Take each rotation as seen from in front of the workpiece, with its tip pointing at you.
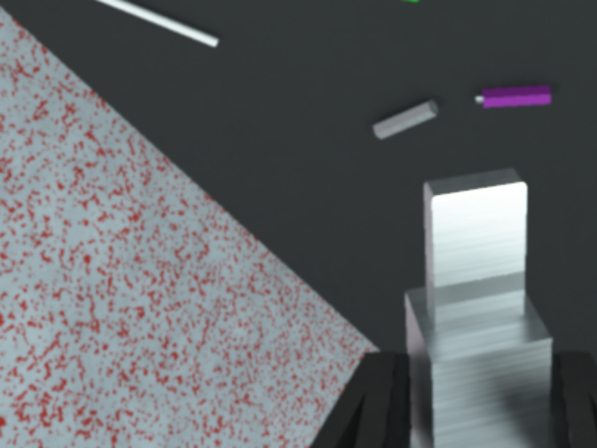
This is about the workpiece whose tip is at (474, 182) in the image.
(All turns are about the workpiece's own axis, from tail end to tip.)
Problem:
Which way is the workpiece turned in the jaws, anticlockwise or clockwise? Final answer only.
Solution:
anticlockwise
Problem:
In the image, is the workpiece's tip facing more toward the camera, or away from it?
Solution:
toward
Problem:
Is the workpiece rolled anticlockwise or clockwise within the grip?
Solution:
anticlockwise
